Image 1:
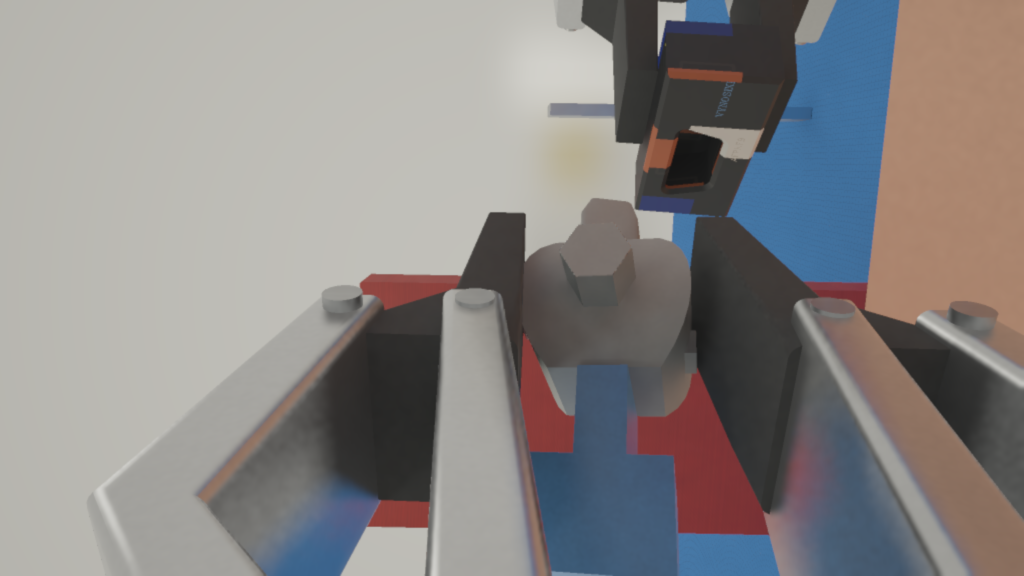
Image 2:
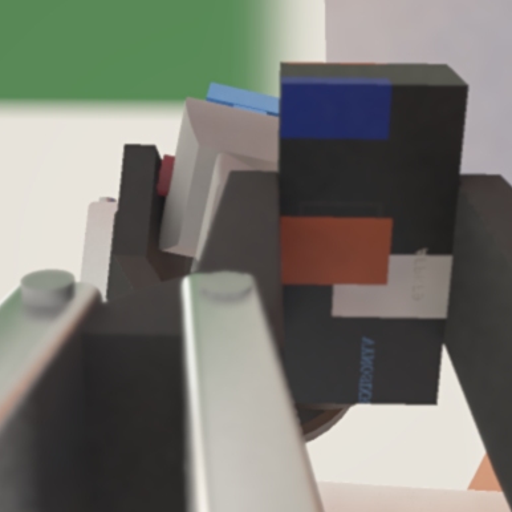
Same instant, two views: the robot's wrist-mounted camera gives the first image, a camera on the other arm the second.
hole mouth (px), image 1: (694, 165)
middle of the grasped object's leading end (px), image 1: (614, 221)
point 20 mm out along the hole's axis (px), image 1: (696, 237)
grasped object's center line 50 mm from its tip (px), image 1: (607, 489)
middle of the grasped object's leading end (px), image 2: (229, 225)
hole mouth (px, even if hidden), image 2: (350, 193)
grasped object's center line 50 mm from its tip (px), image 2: (240, 152)
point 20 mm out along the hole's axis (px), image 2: (340, 156)
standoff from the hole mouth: 29 mm
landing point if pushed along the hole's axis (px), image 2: (221, 290)
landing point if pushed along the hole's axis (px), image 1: (618, 108)

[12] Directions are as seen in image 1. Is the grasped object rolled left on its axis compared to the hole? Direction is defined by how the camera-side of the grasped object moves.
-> yes

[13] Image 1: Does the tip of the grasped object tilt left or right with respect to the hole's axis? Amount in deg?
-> left, 0.7°

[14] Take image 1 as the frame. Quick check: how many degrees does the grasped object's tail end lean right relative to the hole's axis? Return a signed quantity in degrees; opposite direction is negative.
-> 0.7

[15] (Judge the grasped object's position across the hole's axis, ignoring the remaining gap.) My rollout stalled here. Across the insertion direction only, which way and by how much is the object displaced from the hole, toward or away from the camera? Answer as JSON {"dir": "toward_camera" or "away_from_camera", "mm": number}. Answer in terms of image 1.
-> {"dir": "toward_camera", "mm": 18}

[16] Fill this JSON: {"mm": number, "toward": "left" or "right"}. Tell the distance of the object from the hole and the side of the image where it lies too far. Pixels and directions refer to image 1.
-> {"mm": 16, "toward": "left"}

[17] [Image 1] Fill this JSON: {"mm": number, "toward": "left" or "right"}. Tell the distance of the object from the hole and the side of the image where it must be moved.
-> {"mm": 16, "toward": "right"}

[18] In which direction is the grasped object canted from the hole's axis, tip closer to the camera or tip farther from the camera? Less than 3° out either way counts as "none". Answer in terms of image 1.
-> none

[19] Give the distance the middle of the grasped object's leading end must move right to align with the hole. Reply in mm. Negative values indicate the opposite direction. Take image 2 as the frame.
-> 20

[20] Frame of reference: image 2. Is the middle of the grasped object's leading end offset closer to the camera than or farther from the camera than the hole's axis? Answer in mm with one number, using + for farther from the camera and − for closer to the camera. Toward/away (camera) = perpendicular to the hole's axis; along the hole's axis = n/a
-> 14

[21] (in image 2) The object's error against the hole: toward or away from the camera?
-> Away
